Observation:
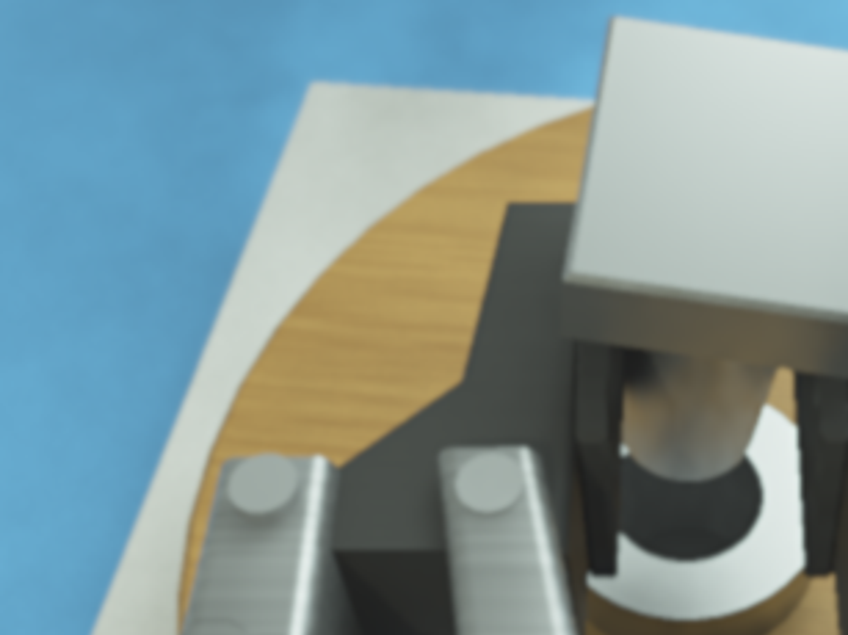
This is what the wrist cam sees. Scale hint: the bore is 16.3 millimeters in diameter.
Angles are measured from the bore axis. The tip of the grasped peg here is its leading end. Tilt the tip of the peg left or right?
Right
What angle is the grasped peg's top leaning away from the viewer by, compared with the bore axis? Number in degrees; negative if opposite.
-12.4
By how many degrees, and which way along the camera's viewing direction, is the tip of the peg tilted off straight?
12.4° away from the camera
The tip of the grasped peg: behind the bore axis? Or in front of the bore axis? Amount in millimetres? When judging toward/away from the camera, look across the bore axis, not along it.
In front, 1 mm
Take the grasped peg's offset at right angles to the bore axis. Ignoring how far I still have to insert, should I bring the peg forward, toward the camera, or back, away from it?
I should bring it back.
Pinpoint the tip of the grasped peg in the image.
(686, 412)
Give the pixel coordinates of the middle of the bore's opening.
(686, 494)
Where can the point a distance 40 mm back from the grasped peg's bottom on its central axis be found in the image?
(740, 189)
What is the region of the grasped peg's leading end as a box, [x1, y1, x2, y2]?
[614, 348, 757, 480]
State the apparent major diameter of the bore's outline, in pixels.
158 px
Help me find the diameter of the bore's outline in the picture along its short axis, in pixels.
133 px
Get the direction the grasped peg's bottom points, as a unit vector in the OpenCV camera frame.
[-0.10, 0.48, 0.87]
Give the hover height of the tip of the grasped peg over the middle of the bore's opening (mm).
16 mm
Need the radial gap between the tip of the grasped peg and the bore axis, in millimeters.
1 mm
